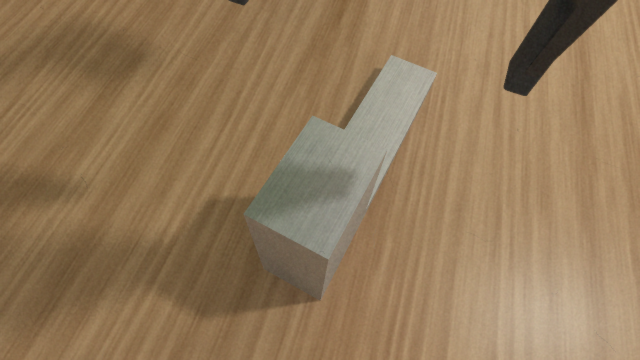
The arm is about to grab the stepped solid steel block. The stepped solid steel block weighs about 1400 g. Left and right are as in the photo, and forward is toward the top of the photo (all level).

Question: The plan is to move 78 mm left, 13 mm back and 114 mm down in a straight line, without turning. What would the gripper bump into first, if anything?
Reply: The stepped solid steel block
